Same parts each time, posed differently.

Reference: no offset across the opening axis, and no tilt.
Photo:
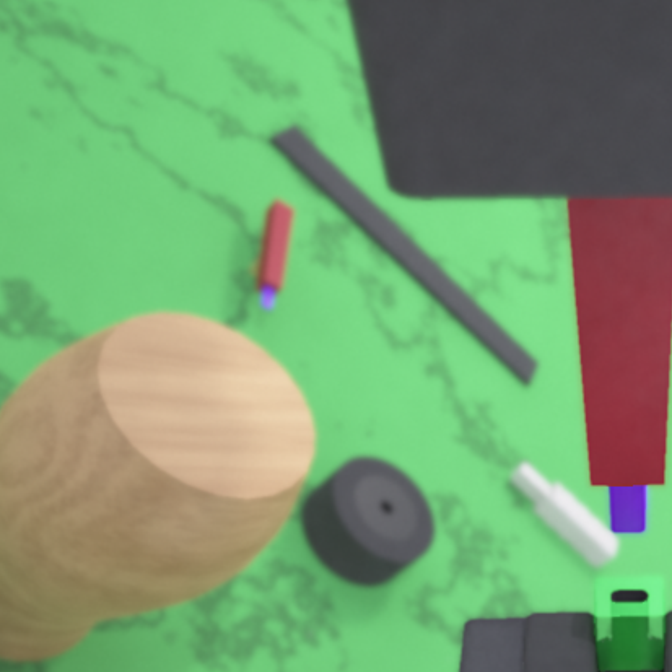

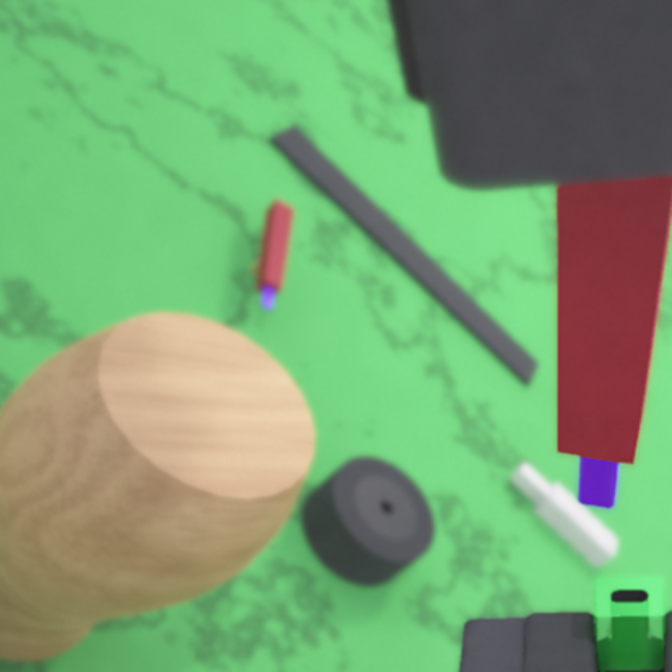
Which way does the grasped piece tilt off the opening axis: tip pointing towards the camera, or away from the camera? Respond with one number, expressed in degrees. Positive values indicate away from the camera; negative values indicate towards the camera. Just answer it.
3
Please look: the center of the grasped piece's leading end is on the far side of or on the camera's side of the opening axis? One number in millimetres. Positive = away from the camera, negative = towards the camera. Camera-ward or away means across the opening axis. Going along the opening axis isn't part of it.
0
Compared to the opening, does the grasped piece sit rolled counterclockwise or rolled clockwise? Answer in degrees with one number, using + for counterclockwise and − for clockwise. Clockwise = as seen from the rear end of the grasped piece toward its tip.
-9

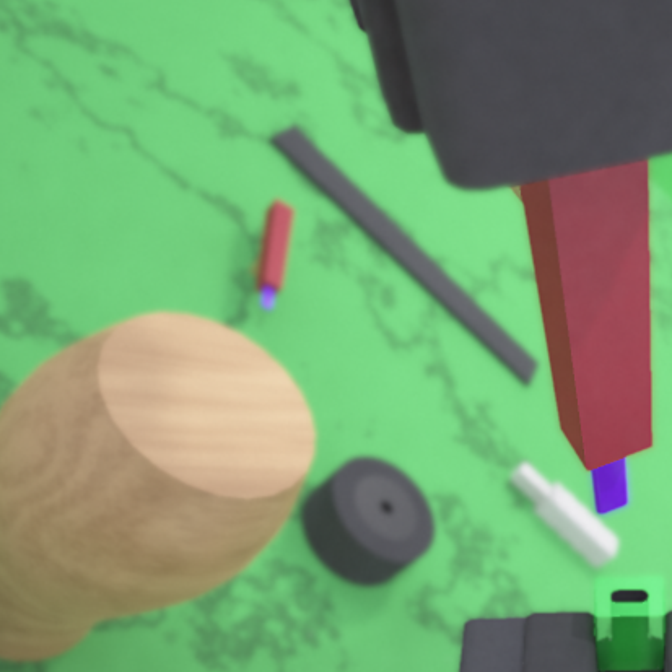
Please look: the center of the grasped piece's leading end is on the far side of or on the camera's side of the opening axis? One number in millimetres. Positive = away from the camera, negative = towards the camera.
3
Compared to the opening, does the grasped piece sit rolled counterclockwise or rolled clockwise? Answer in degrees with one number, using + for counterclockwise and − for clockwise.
25

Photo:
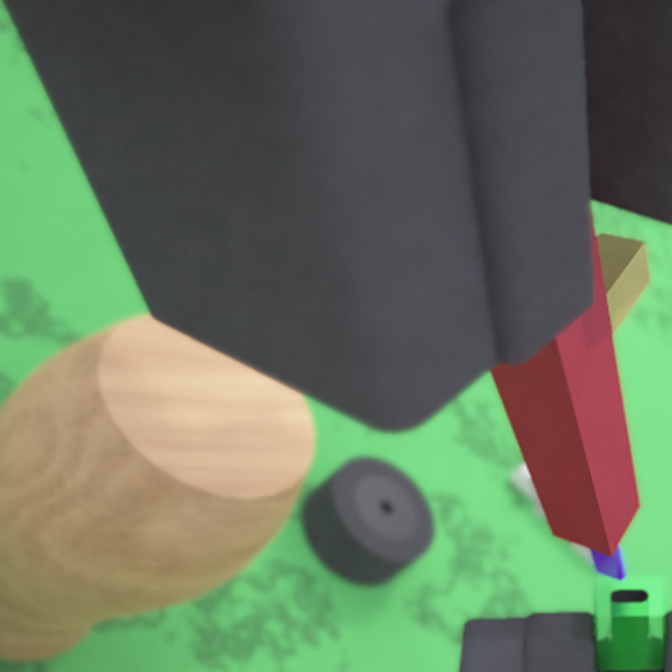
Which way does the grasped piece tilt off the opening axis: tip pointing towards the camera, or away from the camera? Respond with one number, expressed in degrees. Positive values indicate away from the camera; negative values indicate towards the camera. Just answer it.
5
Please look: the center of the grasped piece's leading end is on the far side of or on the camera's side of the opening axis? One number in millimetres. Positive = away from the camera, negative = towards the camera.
2
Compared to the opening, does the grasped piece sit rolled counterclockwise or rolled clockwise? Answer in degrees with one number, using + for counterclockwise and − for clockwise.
-28

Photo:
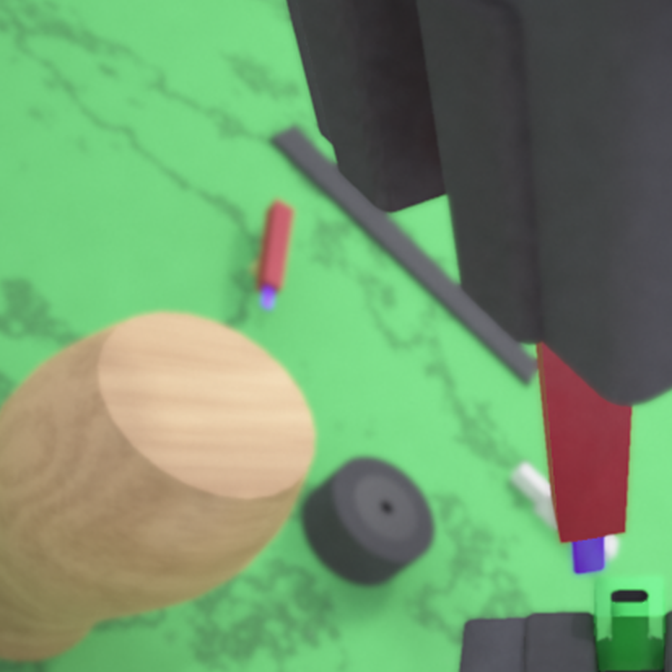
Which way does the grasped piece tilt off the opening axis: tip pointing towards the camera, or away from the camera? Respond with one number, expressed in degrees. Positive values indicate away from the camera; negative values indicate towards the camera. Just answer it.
3
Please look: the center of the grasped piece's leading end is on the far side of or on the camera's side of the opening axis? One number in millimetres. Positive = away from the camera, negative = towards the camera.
3
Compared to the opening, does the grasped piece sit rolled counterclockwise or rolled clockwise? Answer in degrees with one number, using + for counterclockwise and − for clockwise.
11

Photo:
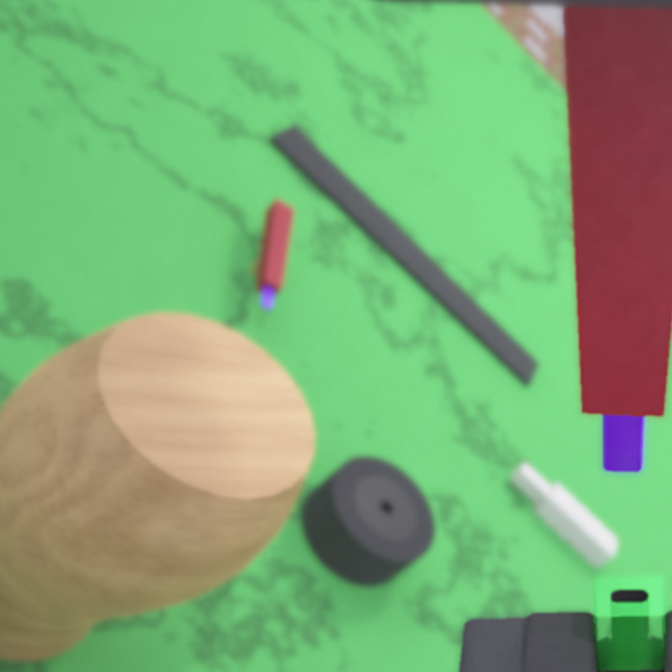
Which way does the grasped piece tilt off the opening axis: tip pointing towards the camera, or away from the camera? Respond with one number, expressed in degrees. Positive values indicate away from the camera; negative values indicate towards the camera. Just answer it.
2
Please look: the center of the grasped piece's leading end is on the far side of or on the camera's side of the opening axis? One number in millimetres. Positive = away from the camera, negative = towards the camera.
-1
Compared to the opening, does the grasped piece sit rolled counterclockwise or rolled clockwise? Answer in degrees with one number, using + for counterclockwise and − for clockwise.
-3
